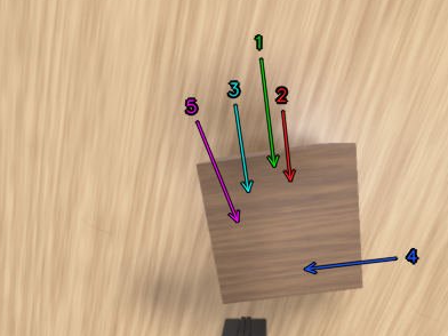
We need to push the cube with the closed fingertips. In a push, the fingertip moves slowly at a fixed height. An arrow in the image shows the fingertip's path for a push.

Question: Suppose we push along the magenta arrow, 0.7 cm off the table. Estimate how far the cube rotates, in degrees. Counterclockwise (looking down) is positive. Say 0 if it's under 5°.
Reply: 41
